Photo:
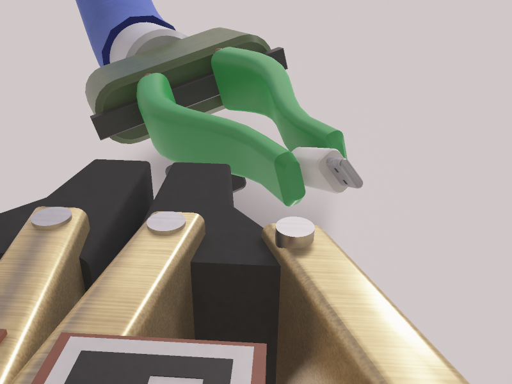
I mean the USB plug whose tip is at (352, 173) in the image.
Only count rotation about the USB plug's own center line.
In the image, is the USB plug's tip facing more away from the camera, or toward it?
Toward
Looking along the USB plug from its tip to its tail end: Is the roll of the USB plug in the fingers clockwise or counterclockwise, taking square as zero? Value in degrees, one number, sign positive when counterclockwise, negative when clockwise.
18
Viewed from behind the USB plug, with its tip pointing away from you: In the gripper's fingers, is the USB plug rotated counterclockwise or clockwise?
Clockwise
